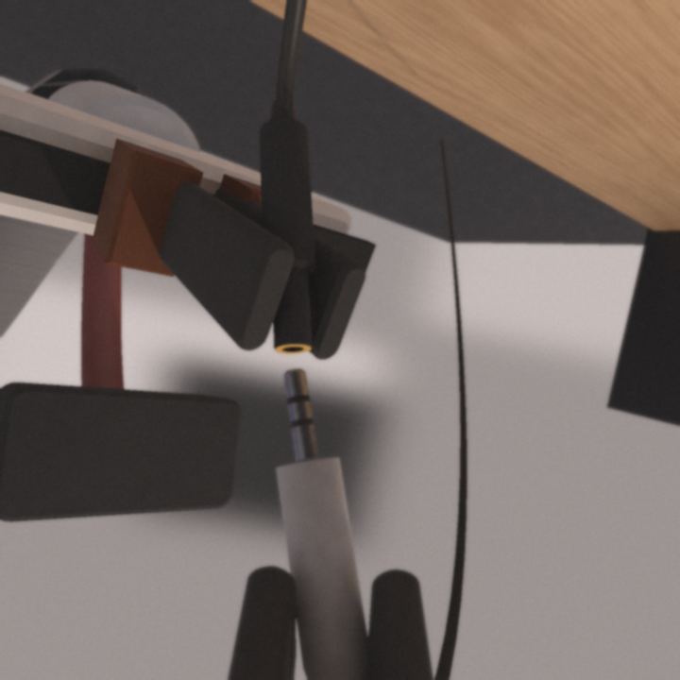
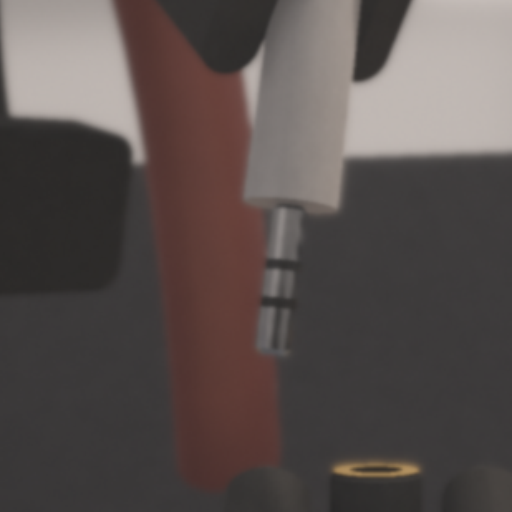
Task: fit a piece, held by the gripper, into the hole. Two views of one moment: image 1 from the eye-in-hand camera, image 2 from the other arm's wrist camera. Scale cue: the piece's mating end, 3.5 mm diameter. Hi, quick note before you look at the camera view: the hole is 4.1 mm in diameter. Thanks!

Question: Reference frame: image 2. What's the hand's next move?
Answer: Tilt the piece's back end 6° to the left and 2° toward the viewer, pivoting on its tip. Shift the piece 9 mm to the right and 15 mm toward the viewer. Then guide it straight in.
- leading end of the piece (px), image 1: (294, 370)
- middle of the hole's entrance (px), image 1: (293, 349)
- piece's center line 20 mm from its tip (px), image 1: (313, 505)
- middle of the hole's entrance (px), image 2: (376, 470)
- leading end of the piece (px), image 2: (272, 355)
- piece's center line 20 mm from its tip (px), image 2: (297, 145)
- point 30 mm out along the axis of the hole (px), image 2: (376, 91)
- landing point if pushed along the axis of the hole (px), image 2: (270, 447)
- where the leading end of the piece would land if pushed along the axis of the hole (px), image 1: (291, 320)
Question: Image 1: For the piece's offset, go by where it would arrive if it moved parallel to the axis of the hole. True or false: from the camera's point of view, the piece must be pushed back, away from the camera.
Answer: True
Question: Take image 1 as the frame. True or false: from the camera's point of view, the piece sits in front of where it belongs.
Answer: True
